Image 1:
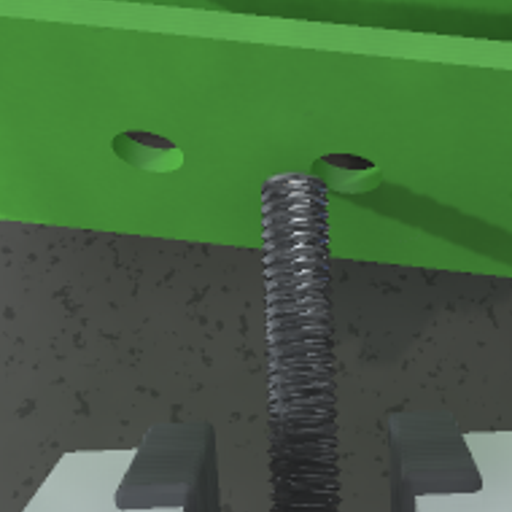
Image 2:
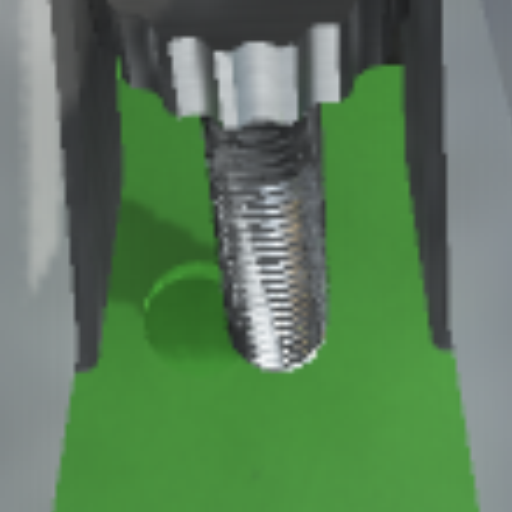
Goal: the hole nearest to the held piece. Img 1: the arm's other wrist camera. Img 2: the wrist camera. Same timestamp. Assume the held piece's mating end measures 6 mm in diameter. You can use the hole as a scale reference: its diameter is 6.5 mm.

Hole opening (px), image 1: [346, 173]
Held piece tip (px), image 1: [293, 184]
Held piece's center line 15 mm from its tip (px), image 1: [300, 349]
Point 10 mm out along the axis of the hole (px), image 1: [332, 273]
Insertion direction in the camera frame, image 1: [0.12, -0.91, 0.40]
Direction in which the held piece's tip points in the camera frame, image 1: [-0.05, -0.95, 0.29]
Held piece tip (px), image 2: [278, 323]
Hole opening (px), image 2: [199, 317]
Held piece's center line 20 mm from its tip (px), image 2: [264, 150]
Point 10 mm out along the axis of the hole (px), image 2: [218, 258]
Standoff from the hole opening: 2 mm
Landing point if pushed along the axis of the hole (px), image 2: [272, 335]
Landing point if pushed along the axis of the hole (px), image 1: [297, 162]
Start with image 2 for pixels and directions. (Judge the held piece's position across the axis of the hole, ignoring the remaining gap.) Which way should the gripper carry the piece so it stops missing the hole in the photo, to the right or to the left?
It should carry it to the left.
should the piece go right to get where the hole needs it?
no
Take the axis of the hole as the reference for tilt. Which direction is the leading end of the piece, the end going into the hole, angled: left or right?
right
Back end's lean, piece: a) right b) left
b
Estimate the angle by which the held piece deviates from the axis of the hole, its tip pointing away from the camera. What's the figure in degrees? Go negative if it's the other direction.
-2
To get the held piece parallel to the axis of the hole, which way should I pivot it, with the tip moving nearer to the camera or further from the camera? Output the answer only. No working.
Further
